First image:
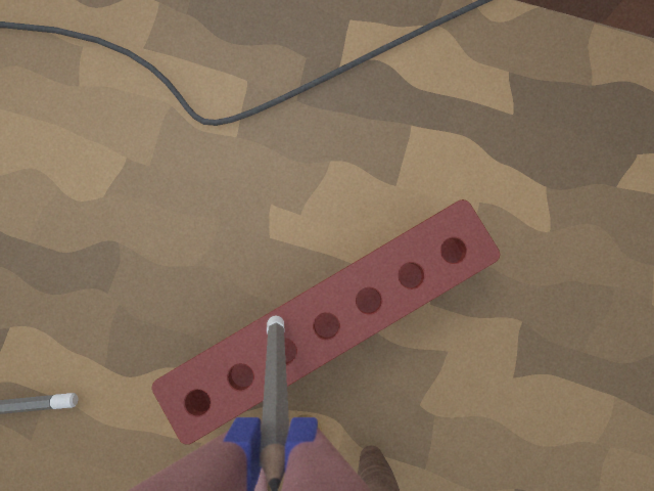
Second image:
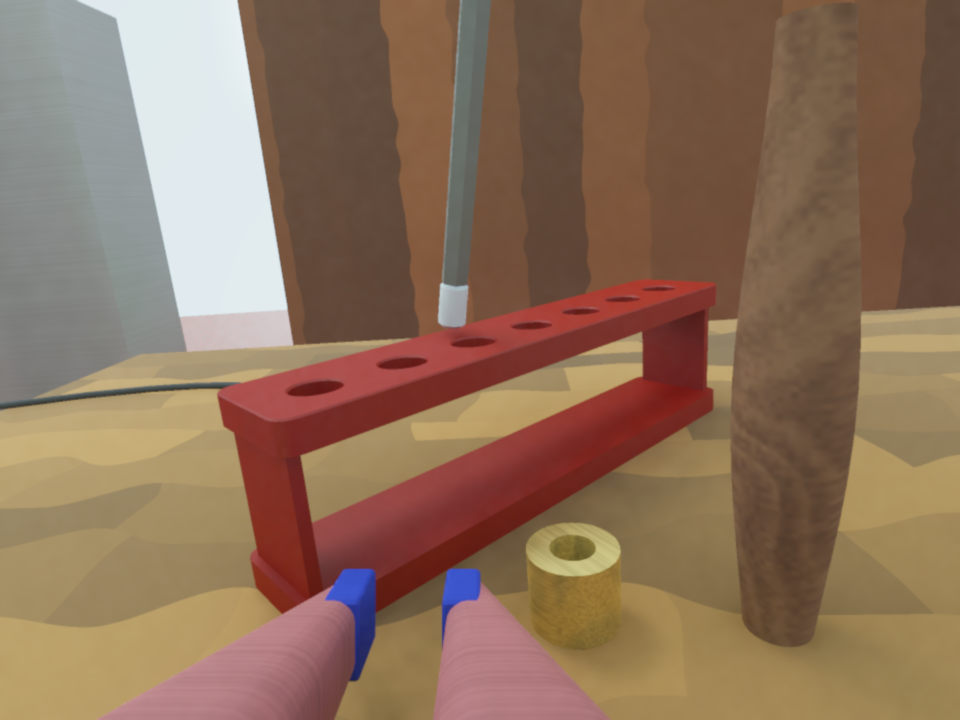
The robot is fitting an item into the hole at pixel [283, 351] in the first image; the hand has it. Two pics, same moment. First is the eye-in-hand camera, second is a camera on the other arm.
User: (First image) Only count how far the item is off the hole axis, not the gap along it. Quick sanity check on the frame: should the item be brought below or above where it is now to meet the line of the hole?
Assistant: Below

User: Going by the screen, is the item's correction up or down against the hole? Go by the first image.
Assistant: The correction is down on the screen.

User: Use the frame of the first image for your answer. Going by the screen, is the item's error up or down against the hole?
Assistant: The error is up on the screen.

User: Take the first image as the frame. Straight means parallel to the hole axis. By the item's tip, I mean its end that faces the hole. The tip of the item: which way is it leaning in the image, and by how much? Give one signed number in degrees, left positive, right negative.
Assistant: 7°

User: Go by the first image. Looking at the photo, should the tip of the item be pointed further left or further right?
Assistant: It should be pointed further right.

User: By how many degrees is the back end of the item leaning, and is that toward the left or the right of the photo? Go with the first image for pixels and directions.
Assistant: 7°, toward the right.

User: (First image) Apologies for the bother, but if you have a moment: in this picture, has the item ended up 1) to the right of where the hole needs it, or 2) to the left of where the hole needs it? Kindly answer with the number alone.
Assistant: 2

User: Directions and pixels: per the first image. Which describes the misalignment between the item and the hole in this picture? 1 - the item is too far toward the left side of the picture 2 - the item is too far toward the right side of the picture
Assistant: 1

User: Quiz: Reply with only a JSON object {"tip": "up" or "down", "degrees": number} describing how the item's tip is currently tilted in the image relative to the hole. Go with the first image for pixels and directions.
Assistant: {"tip": "up", "degrees": 10}
